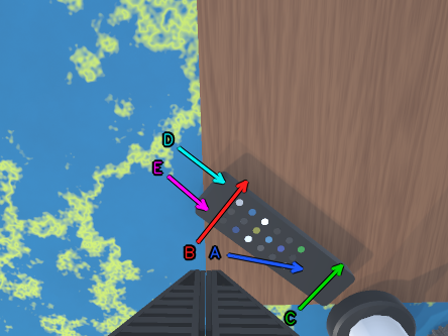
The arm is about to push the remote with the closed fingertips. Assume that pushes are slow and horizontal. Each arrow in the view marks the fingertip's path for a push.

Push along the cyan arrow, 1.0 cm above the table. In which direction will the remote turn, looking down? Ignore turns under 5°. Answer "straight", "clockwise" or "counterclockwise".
straight
